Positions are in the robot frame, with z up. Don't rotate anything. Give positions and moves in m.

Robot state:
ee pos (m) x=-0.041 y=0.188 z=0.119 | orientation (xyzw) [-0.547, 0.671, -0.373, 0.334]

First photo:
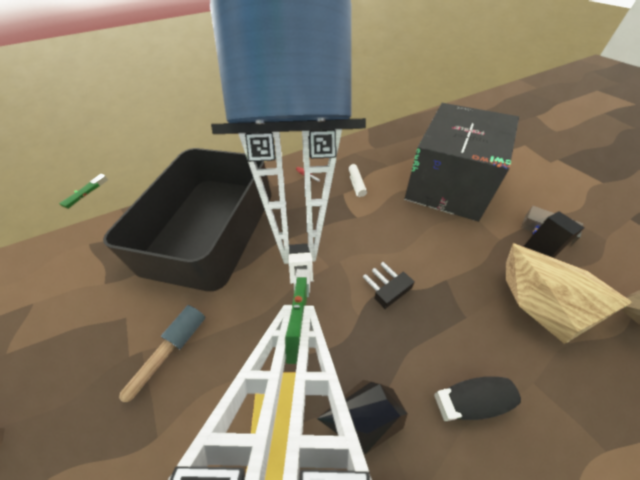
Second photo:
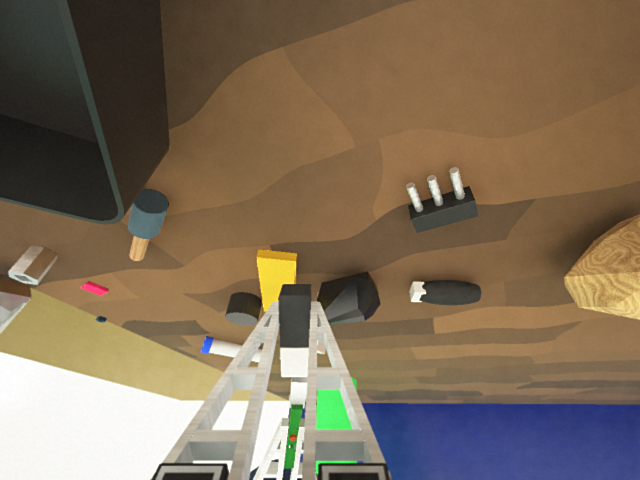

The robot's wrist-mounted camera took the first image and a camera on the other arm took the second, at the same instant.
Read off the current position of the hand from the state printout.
x=-0.041 y=0.188 z=0.119
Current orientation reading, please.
[-0.547, 0.671, -0.373, 0.334]
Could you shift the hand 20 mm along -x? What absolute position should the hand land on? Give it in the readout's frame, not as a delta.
x=-0.061 y=0.188 z=0.119
